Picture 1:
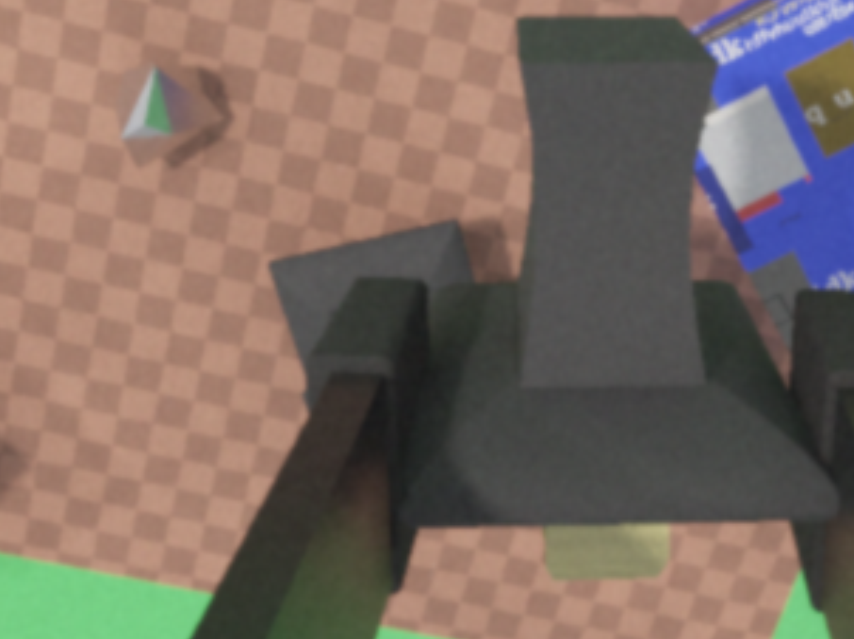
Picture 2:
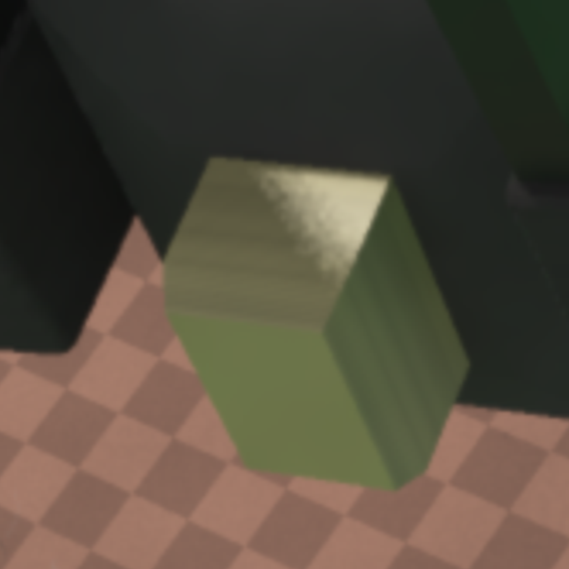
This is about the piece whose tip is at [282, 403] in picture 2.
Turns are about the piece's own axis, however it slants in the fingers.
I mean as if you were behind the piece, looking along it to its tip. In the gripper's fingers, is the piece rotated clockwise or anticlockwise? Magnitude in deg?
5.6° anticlockwise

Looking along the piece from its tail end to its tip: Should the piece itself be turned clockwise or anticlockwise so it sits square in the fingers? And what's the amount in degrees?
5.6° clockwise

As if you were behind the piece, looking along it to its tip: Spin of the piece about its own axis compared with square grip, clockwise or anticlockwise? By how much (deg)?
5.6° anticlockwise

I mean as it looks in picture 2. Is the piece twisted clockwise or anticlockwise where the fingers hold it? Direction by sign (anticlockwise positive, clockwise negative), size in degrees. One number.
-5.6
